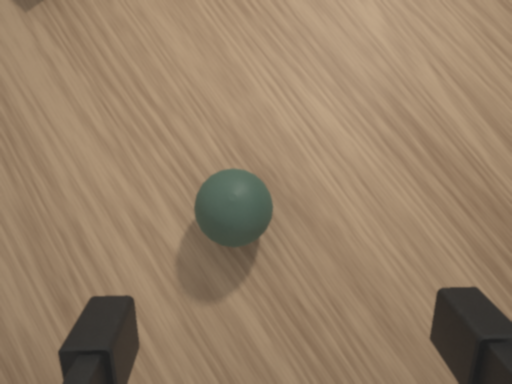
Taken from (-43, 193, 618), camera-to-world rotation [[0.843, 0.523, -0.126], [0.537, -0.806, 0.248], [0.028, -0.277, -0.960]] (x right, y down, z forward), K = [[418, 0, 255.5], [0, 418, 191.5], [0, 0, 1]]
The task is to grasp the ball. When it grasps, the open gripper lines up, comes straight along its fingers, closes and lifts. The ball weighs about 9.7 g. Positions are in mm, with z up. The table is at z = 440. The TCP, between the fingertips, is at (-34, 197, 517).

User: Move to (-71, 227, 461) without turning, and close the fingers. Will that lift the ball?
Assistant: Yes

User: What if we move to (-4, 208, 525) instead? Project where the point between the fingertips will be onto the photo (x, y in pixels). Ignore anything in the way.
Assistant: (438, 353)

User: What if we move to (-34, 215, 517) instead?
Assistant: (324, 254)

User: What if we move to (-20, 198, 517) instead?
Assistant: (340, 351)
